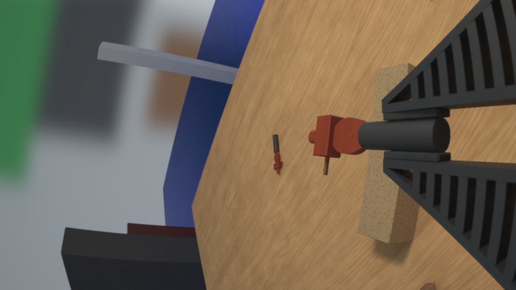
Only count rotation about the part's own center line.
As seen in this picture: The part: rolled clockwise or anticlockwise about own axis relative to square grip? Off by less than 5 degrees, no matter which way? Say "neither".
clockwise

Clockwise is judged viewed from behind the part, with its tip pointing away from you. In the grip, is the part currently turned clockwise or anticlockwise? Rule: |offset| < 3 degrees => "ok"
clockwise

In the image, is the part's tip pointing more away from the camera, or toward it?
away
